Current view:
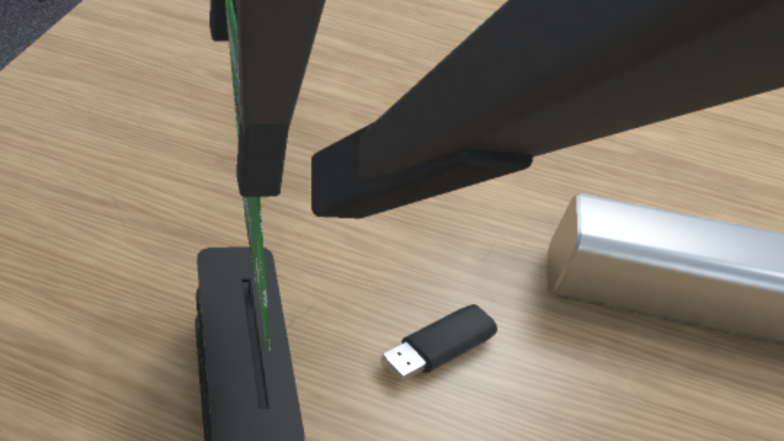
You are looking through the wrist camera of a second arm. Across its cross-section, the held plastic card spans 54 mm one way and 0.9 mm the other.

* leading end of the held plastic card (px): (257, 282)
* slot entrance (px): (254, 338)
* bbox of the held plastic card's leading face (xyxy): [245, 225, 269, 347]
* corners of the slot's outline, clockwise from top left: (242, 278), (249, 278), (268, 407), (259, 407)
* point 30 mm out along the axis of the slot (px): (261, 275)
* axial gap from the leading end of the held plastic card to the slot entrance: 21.3 mm
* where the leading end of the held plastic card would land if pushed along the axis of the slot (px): (252, 326)
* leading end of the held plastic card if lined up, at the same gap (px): (259, 294)

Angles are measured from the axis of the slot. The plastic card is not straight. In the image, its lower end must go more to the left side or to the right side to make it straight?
left

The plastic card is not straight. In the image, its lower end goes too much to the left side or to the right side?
right

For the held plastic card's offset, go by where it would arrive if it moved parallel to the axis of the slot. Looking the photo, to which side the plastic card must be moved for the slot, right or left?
Right

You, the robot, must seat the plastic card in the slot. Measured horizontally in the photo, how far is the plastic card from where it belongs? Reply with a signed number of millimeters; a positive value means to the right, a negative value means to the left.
-1.2 mm

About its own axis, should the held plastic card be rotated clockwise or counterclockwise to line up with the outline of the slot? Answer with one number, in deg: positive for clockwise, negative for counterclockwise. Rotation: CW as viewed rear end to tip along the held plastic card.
+1

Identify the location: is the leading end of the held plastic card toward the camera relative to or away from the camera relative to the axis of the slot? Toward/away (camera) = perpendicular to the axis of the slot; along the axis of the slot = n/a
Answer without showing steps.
away

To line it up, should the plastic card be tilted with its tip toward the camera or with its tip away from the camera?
Tilt it 4° with its tip toward the camera.

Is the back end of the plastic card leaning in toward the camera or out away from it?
toward
